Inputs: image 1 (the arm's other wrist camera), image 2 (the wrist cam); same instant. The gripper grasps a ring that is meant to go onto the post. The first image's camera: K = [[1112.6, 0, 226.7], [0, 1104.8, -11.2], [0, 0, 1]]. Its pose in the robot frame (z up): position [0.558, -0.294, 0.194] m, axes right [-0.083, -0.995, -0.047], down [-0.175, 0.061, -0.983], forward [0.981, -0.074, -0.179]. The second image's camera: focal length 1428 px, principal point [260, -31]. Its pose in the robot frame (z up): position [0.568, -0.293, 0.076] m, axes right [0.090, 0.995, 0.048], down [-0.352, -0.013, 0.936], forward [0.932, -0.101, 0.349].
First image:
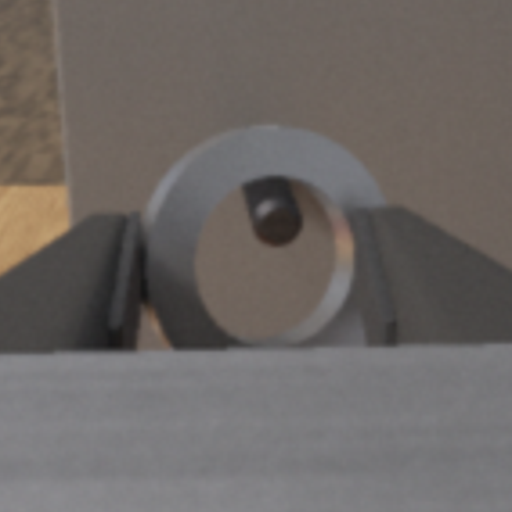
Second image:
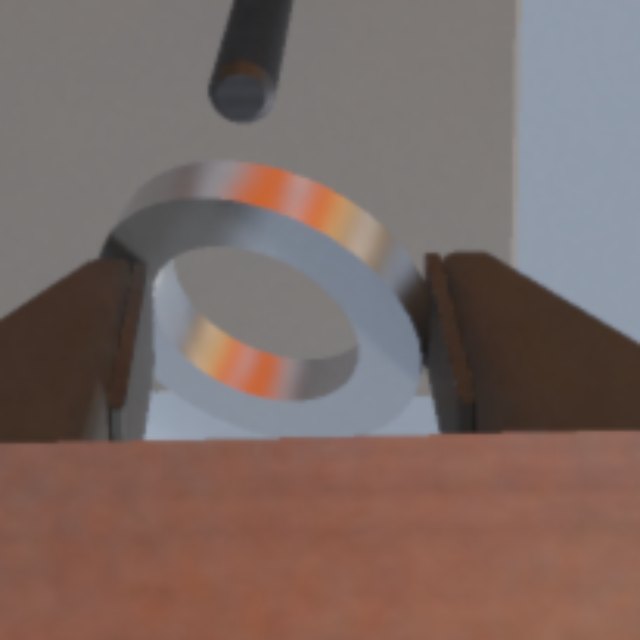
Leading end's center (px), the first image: [261, 254]
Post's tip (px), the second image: [241, 96]
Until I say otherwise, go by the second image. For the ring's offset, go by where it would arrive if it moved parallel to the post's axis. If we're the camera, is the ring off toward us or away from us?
away from us
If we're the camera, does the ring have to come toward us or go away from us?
toward us
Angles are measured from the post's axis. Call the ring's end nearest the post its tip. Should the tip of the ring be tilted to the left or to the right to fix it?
The tip should be tilted to the left.
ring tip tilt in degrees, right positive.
11.2
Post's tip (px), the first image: [278, 225]
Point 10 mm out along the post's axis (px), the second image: [229, 143]
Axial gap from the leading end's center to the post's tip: 23 mm
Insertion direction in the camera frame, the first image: [-0.08, -0.17, 0.98]
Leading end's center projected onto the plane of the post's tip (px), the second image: [290, 155]
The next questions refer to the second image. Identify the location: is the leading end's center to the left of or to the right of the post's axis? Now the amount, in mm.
Right, 6 mm
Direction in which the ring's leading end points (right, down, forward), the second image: [0.32, -0.56, 0.76]
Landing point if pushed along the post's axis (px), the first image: [241, 181]
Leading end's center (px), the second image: [271, 285]
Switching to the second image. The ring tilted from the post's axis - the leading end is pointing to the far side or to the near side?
Near side
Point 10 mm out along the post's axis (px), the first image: [289, 256]
